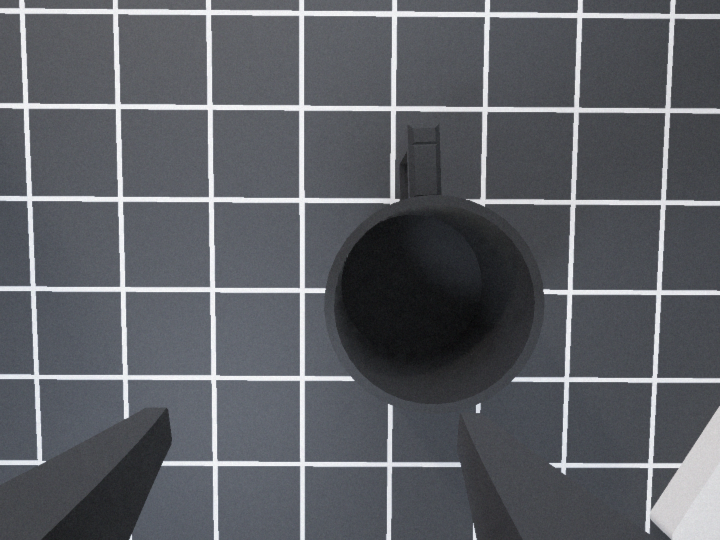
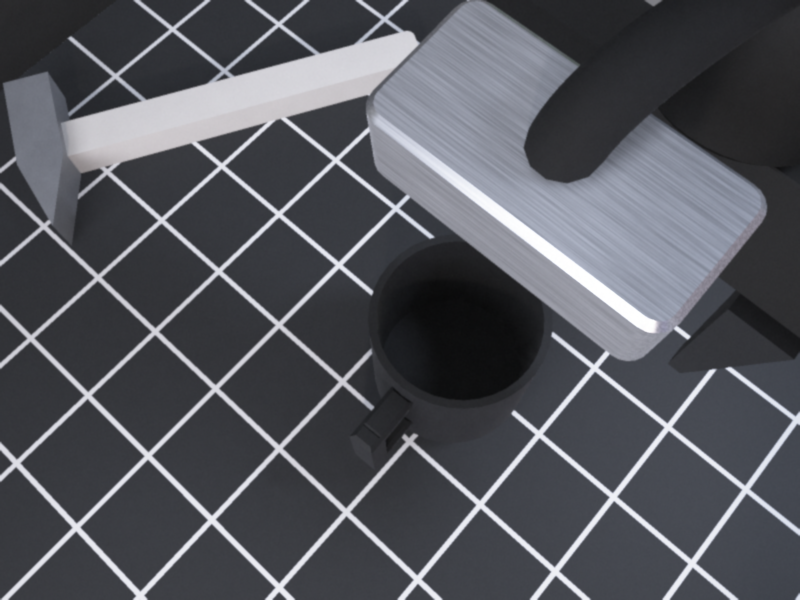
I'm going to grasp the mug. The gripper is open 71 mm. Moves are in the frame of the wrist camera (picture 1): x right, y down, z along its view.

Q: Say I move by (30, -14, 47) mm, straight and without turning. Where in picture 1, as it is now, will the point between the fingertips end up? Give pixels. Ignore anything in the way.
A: (413, 341)

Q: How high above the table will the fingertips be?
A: 84 mm

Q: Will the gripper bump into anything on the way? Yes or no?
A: No

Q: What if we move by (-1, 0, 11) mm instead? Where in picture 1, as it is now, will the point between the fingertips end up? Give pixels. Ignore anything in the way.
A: (316, 413)

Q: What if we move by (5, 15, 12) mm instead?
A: (338, 469)

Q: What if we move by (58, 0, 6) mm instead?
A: (542, 419)

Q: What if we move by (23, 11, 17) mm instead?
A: (400, 445)

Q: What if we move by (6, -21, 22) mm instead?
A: (343, 329)

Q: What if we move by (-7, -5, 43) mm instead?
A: (305, 371)
